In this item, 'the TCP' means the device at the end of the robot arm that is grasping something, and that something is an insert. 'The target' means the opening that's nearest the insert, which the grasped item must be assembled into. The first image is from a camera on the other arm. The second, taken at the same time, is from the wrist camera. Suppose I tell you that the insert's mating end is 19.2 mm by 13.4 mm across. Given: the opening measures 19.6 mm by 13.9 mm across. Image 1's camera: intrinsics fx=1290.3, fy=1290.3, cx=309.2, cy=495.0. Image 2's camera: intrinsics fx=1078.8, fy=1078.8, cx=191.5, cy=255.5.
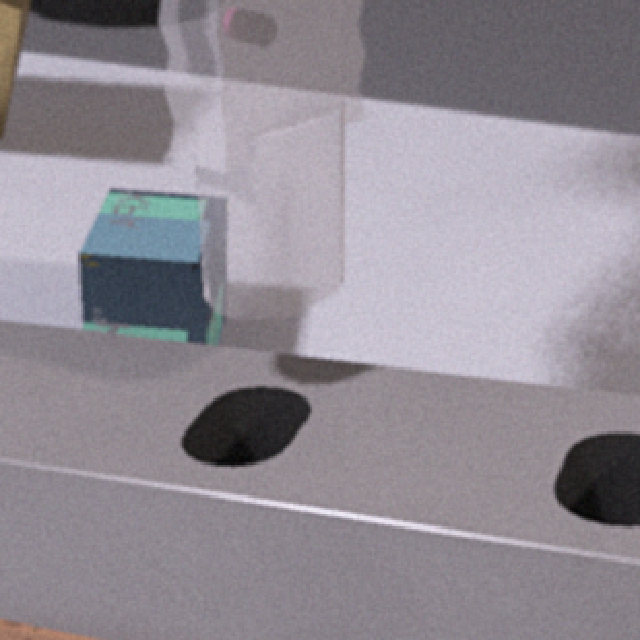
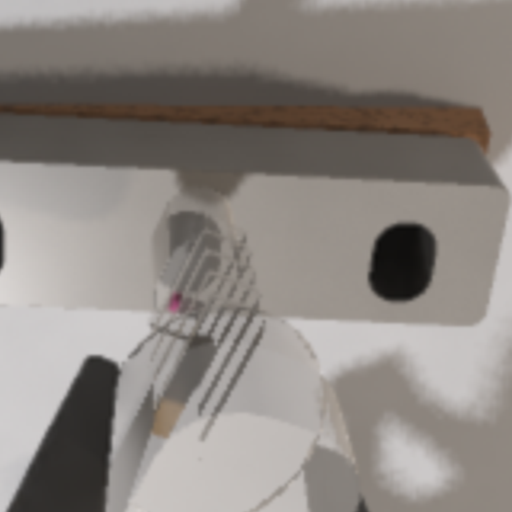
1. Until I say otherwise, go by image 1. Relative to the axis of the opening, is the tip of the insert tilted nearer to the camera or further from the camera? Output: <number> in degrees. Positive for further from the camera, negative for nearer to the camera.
1

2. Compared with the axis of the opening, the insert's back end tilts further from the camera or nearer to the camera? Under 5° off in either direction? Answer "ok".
ok

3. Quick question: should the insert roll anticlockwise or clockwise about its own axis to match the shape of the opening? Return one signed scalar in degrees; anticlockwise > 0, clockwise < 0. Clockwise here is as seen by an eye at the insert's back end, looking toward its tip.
21

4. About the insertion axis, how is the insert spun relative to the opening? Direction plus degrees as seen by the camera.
CW 21°

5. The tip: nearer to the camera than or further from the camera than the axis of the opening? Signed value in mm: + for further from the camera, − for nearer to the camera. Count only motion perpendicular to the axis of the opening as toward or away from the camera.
11.0

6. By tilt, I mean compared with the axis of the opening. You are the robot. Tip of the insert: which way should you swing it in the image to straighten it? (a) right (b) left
a

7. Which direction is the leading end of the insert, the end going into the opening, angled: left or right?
left

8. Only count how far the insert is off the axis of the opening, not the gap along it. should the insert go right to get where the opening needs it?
no

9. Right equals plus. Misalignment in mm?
5.1 mm
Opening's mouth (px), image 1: (246, 424)
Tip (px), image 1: (275, 291)
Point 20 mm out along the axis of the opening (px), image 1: (231, 275)
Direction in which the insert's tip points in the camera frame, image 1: [0.02, 0.82, 0.57]
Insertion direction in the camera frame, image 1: [0.06, 0.83, 0.55]
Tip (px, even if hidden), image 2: (191, 228)
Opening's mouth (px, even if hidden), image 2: (188, 252)
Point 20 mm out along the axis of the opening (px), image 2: (187, 300)
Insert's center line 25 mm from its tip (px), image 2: (198, 291)
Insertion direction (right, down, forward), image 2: [0.00, -0.47, 0.88]
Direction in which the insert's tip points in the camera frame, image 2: [-0.05, -0.47, 0.88]
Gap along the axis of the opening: 12.5 mm
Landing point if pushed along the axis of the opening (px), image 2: (191, 201)
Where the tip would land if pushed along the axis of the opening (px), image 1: (282, 378)

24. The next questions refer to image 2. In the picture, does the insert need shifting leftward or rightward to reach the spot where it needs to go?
It needs shifting leftward.
